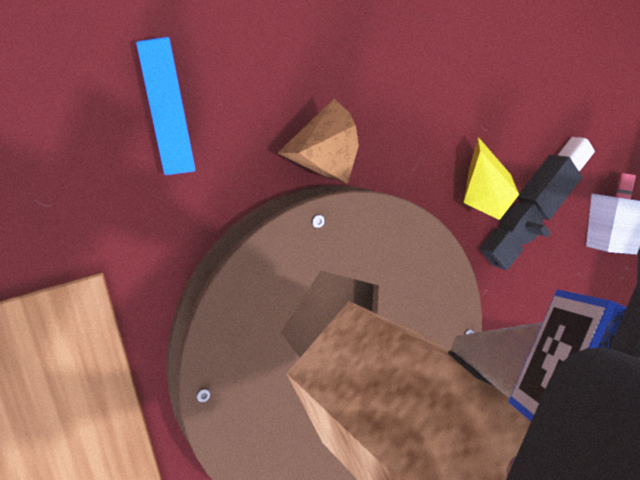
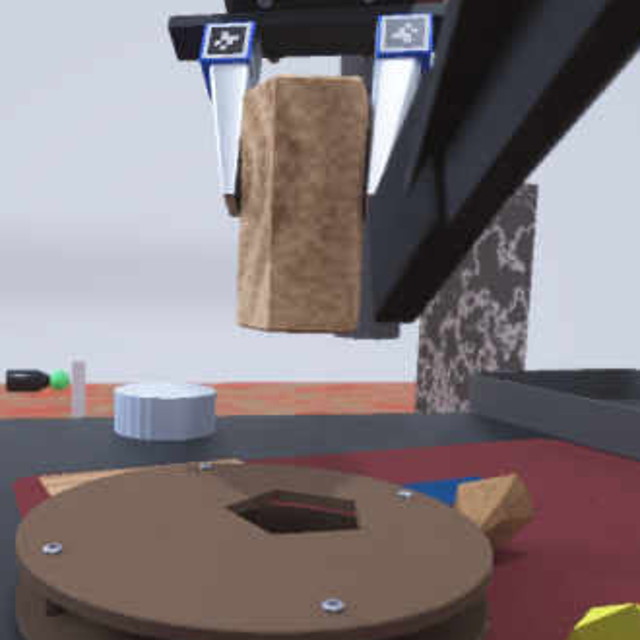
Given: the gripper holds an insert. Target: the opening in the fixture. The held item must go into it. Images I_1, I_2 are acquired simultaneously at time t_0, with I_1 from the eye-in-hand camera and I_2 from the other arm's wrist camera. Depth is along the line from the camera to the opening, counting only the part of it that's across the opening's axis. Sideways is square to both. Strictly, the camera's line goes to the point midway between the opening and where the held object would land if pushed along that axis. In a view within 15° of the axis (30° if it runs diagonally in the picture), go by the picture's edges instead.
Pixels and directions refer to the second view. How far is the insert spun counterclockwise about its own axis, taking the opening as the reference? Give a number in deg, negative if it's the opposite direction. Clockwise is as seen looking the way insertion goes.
-9
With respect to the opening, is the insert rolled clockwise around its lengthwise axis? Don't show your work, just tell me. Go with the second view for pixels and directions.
yes
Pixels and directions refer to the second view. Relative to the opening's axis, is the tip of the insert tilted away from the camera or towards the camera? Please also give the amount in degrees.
0 degrees
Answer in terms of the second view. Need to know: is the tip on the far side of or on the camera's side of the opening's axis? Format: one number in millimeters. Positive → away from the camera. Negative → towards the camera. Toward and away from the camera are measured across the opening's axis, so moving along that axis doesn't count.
23
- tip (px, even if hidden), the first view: x=354, y=371
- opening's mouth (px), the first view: x=335, y=324
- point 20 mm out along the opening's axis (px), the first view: x=363, y=342
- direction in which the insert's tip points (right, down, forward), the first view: [-0.45, -0.19, 0.87]
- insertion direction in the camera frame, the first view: [-0.45, -0.19, 0.87]
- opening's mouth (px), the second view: x=297, y=511
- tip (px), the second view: x=300, y=329
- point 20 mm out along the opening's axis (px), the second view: x=299, y=444
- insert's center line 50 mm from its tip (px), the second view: x=306, y=166
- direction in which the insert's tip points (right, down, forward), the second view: [-0.02, 0.99, 0.12]
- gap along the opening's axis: 52 mm
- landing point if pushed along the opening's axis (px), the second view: x=295, y=488
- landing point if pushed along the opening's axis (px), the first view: x=280, y=314
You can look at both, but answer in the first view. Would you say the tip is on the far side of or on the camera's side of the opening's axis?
camera's side
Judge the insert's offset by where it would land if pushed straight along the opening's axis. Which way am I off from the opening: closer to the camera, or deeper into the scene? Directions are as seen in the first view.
Closer to the camera.
